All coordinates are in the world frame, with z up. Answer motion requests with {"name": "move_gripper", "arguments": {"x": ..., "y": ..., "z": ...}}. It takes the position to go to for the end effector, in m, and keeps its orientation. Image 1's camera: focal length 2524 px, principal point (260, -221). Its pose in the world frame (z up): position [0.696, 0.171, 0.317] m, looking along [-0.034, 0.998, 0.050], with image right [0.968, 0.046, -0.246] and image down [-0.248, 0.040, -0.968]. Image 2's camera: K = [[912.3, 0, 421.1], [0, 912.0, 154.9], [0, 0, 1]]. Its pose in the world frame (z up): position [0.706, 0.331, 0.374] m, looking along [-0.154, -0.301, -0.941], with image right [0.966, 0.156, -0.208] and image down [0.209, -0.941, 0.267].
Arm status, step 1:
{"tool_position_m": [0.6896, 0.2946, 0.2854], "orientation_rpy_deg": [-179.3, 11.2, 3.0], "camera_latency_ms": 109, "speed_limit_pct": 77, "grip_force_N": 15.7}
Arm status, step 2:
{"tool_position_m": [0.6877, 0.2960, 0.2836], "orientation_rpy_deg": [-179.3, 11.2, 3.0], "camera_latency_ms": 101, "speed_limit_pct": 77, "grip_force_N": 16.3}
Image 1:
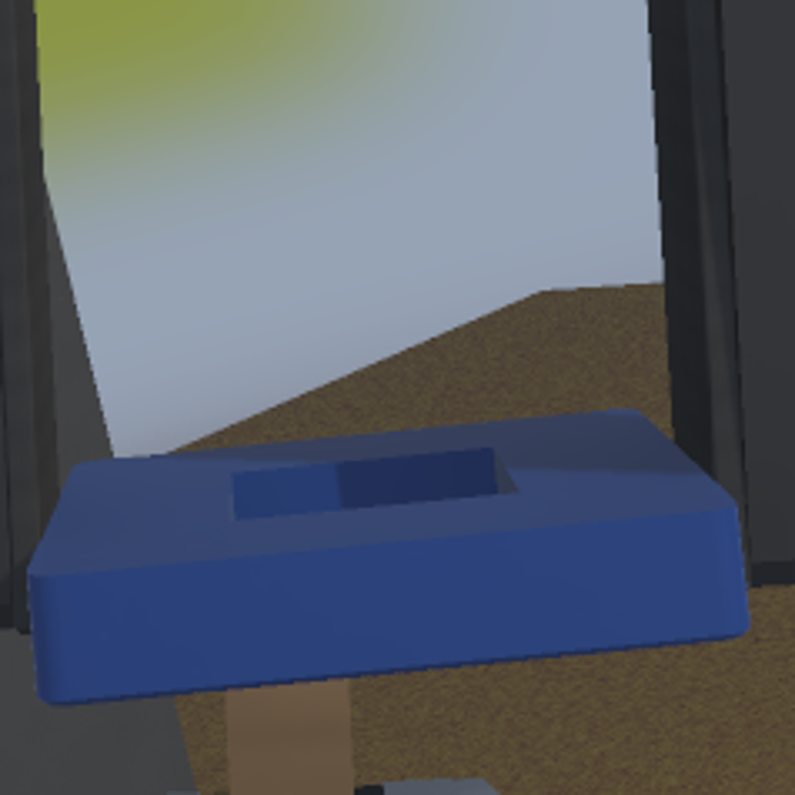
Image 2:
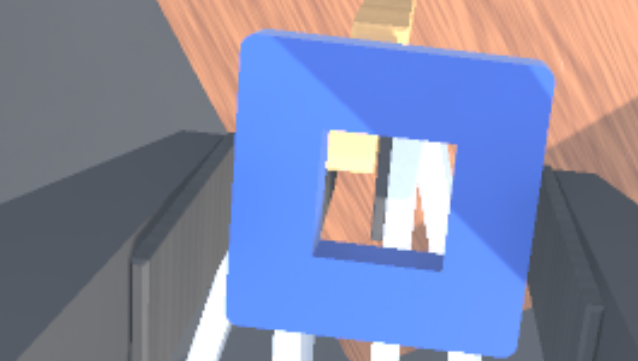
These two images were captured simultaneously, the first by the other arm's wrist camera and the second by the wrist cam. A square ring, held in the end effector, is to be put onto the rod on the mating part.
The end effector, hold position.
{"name": "move_gripper", "arguments": {"x": 0.6877, "y": 0.2960, "z": 0.2836}}

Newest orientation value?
[-179.3, 11.2, 3.0]

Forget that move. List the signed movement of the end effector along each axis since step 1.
[-0.0019, 0.0014, -0.0018]

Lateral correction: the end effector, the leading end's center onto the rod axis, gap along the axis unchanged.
{"name": "move_gripper", "arguments": {"x": 0.6828, "y": 0.2994, "z": 0.2846}}
